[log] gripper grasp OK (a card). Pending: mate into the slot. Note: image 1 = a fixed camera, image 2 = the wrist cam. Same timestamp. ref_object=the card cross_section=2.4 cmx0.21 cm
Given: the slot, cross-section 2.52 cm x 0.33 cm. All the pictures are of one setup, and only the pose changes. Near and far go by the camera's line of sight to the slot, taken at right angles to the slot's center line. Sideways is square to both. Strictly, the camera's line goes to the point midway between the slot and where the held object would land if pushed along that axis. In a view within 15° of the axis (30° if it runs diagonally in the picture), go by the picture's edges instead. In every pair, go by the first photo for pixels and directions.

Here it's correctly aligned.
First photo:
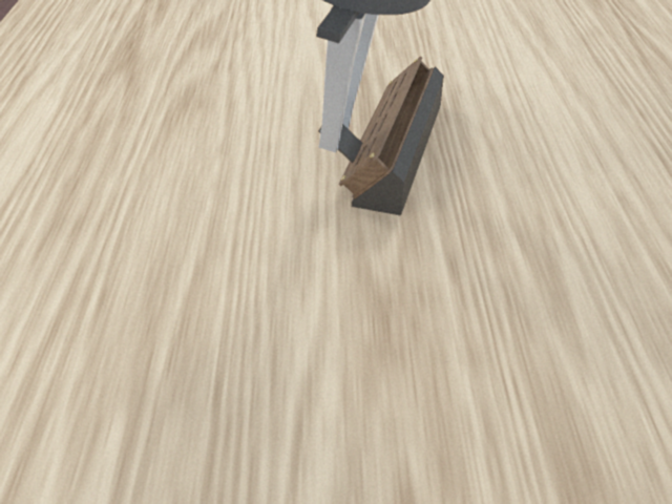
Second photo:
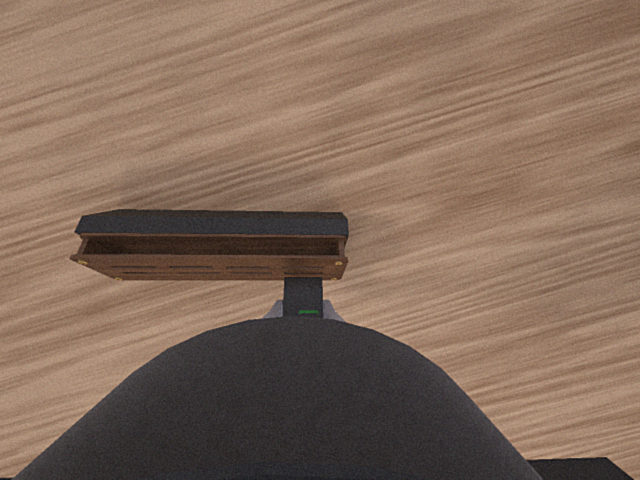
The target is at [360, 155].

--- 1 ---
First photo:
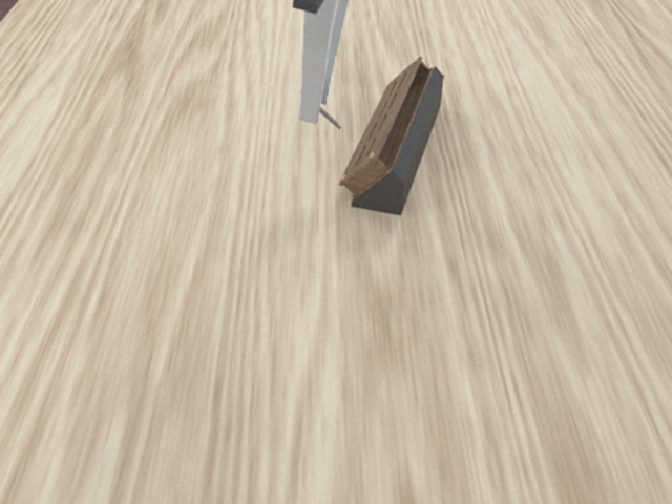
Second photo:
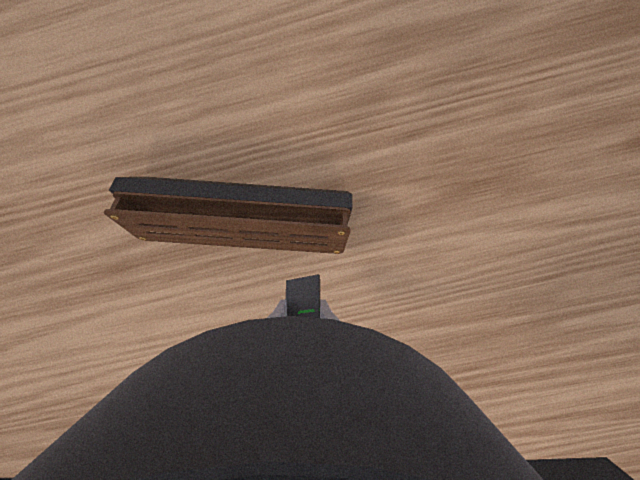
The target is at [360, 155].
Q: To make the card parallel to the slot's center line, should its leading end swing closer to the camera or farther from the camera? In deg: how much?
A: 3 degrees closer
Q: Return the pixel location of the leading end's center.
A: [338, 125]
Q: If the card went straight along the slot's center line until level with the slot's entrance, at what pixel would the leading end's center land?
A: [365, 151]

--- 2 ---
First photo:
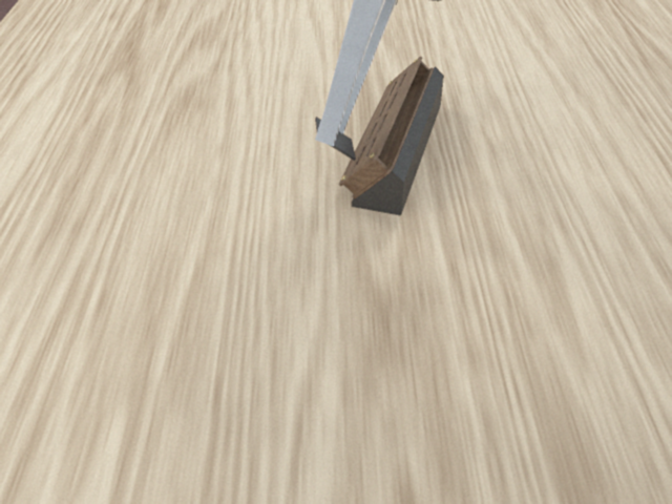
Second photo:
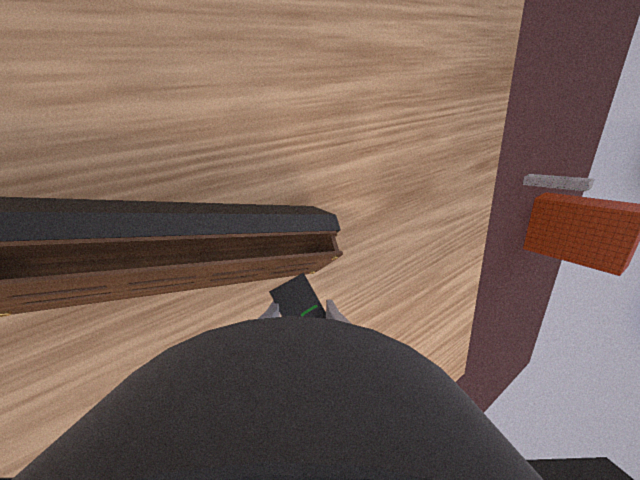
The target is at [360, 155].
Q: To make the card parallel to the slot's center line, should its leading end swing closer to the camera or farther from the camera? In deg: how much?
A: 15 degrees closer
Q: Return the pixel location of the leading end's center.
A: [353, 149]
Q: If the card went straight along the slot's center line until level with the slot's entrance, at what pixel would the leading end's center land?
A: [359, 155]

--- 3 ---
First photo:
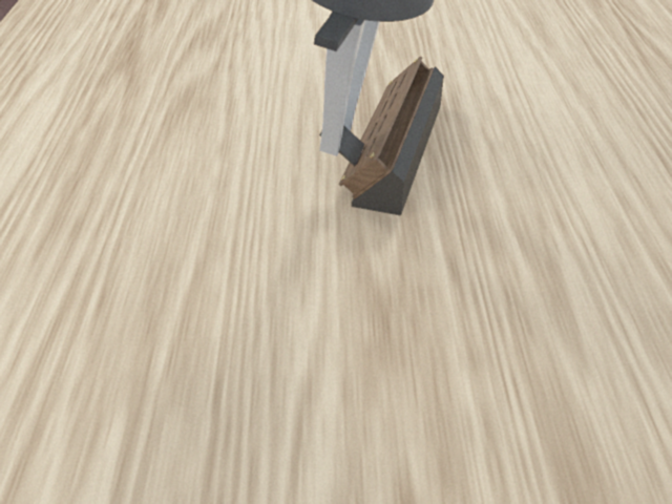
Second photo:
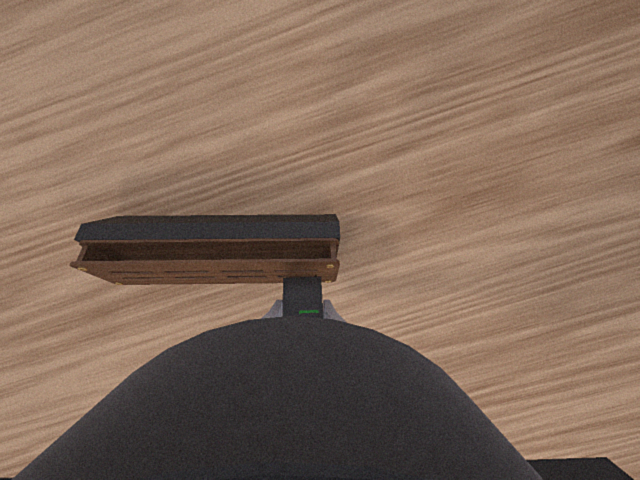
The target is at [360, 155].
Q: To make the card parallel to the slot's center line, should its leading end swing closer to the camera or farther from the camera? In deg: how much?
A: 2 degrees closer
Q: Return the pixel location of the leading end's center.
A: [359, 155]
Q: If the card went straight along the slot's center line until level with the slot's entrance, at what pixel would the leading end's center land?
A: [361, 156]

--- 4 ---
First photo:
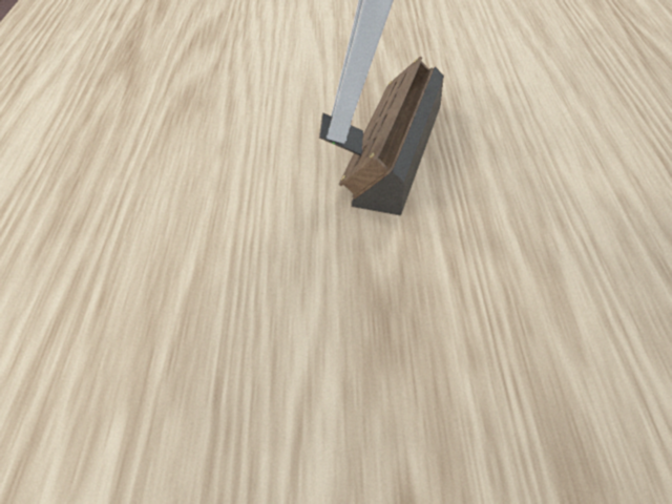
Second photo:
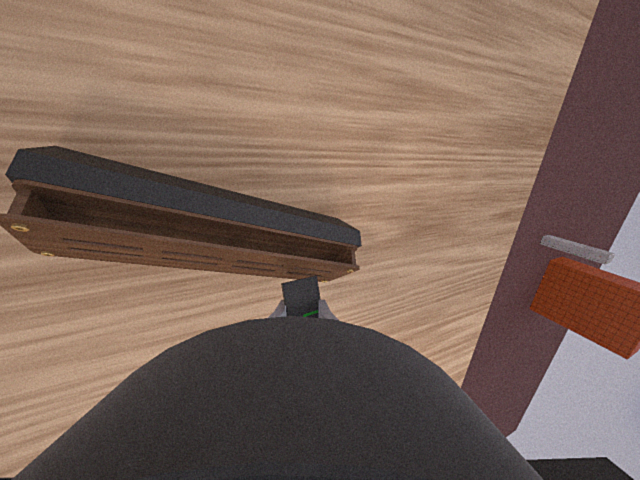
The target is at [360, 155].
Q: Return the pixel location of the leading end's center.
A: [362, 143]
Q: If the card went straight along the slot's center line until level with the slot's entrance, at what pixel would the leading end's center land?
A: [366, 147]
